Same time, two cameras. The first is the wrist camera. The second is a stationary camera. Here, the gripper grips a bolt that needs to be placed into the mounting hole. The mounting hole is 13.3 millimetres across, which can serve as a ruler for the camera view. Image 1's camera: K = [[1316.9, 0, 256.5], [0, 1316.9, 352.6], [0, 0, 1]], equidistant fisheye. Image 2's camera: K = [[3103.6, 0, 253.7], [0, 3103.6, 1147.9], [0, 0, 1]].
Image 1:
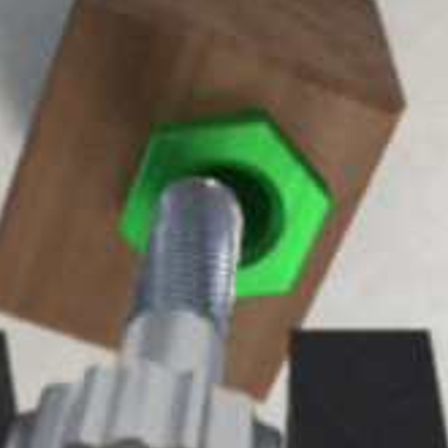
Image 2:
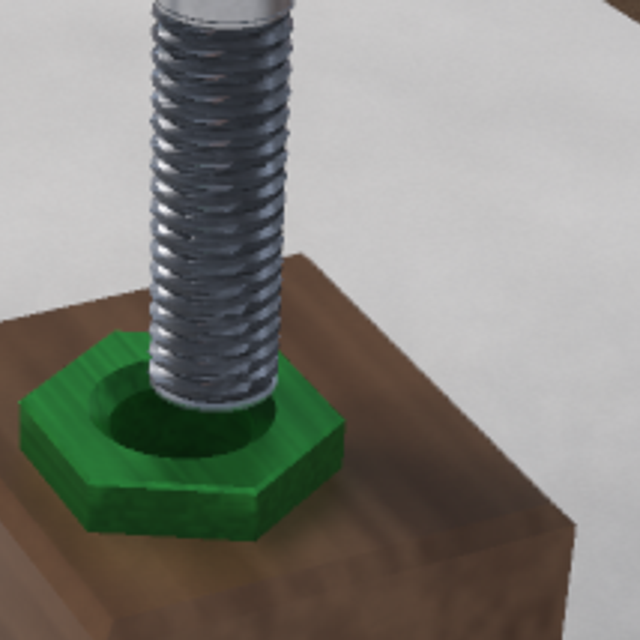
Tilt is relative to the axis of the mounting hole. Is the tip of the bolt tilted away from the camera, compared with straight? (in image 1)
No

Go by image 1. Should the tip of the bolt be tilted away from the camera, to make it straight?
Yes

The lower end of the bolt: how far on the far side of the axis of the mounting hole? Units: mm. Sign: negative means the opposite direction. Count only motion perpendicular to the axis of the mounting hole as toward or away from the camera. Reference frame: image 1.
0

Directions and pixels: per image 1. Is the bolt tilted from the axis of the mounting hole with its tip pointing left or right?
Right
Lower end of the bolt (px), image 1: (197, 215)
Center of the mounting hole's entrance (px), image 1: (223, 216)
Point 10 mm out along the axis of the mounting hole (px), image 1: (221, 247)
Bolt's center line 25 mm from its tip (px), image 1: (180, 308)
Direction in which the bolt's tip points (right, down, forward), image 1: [0.04, -0.53, 0.85]
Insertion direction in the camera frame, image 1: [0.01, -0.50, 0.87]
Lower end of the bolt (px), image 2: (213, 382)
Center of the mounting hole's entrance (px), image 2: (182, 406)
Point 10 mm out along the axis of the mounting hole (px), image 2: (184, 307)
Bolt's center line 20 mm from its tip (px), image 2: (218, 172)
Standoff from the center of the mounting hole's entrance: 1 mm
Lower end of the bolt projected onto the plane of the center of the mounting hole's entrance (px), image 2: (212, 395)
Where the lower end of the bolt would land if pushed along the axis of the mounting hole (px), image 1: (198, 211)

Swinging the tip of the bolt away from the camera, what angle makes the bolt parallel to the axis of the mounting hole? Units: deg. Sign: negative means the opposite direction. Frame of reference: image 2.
+3

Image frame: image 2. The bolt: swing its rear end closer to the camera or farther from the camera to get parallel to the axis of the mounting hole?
Closer
